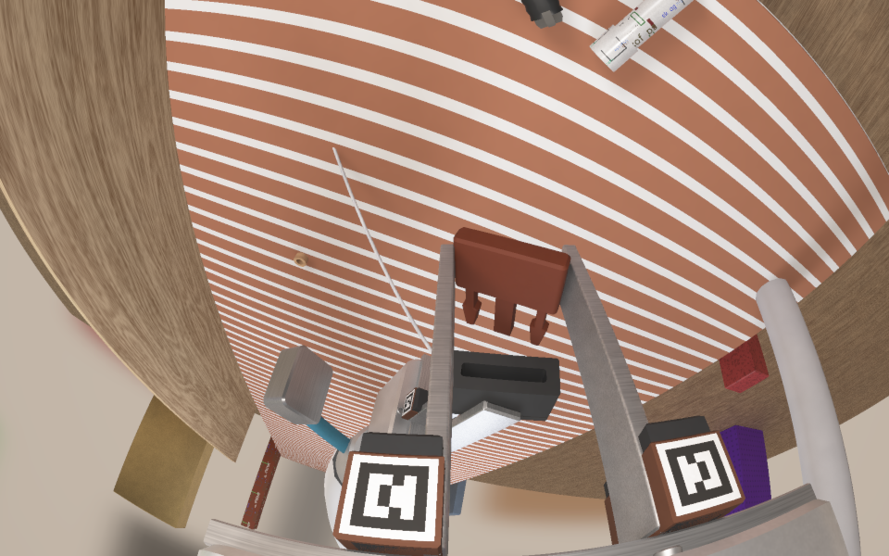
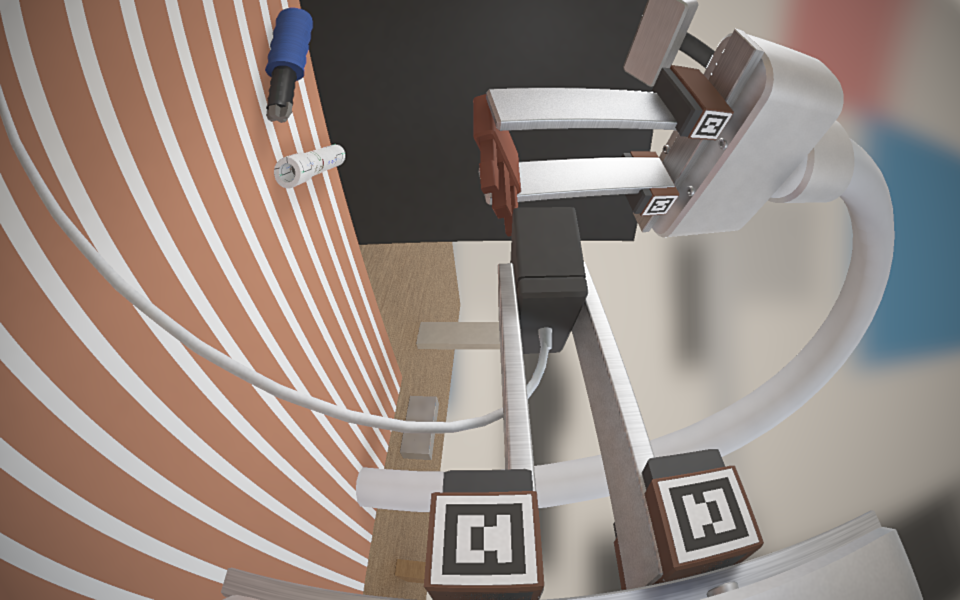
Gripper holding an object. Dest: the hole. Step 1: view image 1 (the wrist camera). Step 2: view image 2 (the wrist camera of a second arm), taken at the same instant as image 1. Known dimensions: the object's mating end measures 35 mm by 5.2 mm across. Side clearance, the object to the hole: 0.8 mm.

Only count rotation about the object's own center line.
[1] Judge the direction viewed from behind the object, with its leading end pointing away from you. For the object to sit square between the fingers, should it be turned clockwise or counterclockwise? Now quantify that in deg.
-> 24° counterclockwise
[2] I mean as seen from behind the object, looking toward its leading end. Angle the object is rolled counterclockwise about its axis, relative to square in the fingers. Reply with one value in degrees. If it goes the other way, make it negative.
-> -24
